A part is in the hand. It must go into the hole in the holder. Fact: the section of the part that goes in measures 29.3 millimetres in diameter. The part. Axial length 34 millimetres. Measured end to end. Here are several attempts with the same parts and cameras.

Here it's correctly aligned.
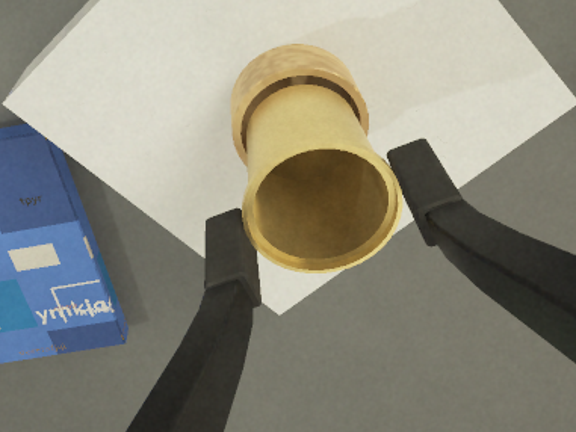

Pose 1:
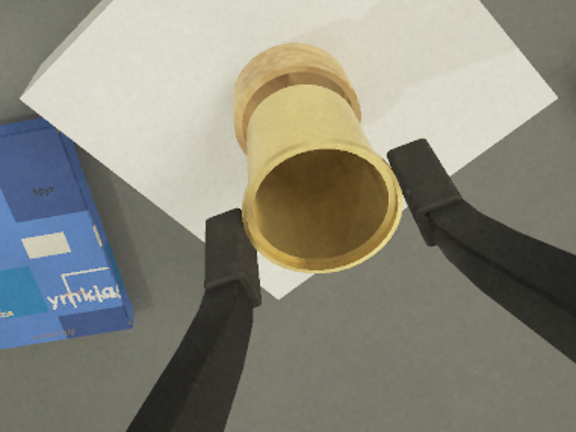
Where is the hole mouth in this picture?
(297, 123)

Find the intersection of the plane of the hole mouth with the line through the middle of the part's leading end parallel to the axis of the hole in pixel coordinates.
(295, 109)

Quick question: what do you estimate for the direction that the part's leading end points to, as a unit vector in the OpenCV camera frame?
[-0.02, -0.47, 0.88]

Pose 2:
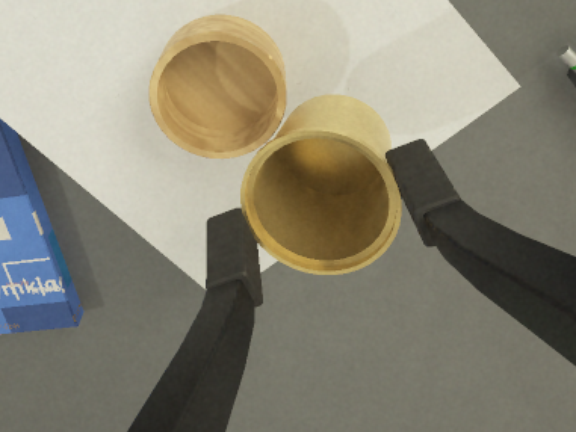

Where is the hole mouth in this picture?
(217, 99)

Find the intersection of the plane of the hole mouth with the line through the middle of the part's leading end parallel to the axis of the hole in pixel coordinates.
(333, 141)

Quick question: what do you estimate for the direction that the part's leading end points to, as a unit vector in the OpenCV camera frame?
[0.26, -0.33, 0.91]

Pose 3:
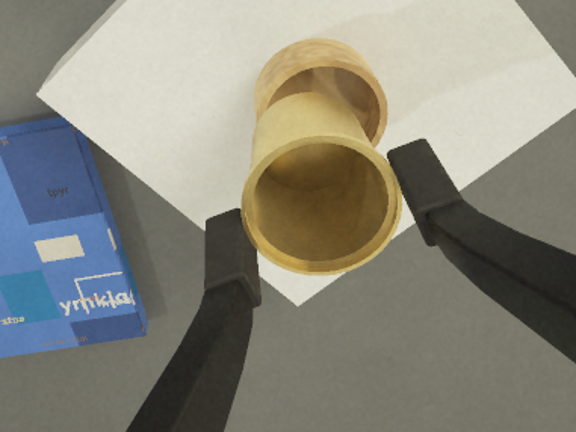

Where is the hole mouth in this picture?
(322, 119)

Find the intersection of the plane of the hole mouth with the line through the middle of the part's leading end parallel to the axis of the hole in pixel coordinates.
(302, 126)

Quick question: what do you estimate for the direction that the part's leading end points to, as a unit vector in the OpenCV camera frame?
[0.04, -0.37, 0.93]
